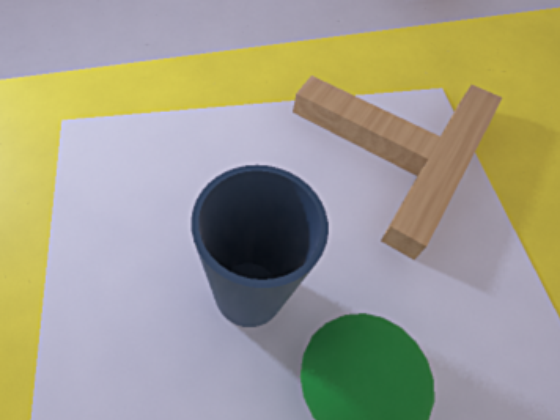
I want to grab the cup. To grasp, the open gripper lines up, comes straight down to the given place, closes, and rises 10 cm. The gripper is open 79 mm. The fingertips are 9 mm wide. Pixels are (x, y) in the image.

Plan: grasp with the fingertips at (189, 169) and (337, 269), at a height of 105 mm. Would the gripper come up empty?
Yes
